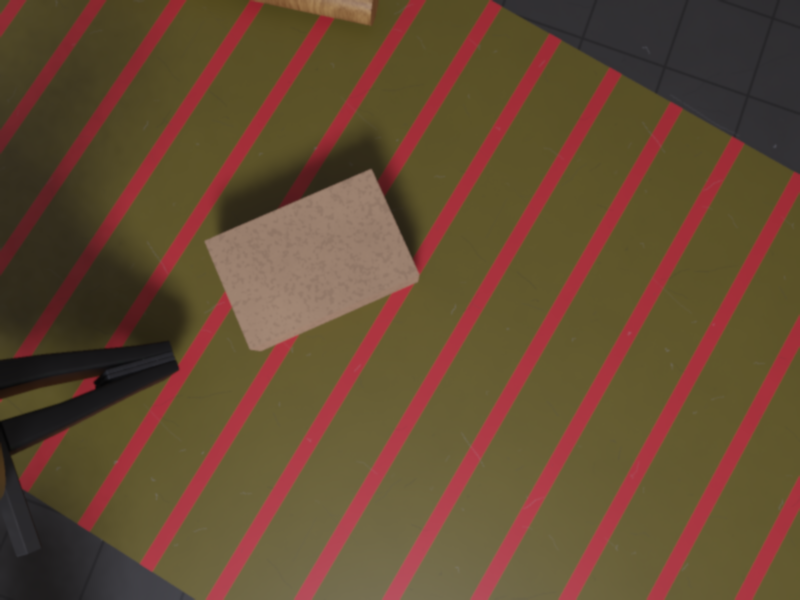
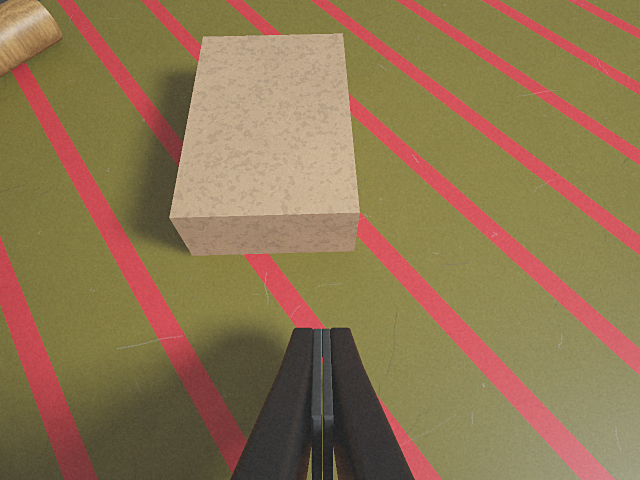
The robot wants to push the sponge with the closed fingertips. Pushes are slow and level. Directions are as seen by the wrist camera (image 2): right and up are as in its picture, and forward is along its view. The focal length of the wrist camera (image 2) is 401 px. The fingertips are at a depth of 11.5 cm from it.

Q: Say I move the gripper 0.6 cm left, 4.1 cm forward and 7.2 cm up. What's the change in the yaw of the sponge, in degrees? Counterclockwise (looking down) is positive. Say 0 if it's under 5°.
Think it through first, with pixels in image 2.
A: The push goes from [321, 362] to [305, 145].
In image 2, it goes mostly up.
The center of mass is at [273, 136]. Projected to the push's height, it's at [272, 132].
The push's line passes right of the center of mass.
Pushing up, right of the center of mass, turns it counterclockwise.
Answer: 8
